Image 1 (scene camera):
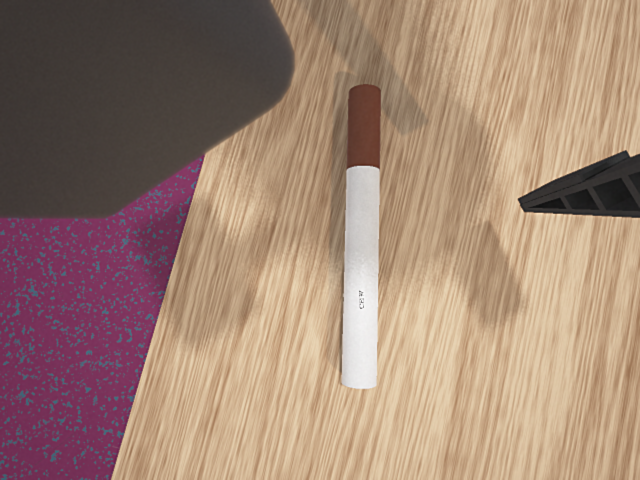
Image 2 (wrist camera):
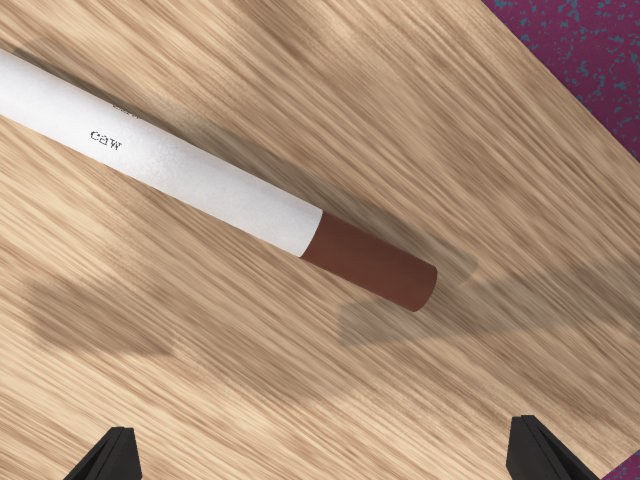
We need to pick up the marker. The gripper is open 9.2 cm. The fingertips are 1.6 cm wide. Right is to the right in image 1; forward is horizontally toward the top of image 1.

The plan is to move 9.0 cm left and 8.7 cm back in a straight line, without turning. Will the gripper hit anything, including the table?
No.
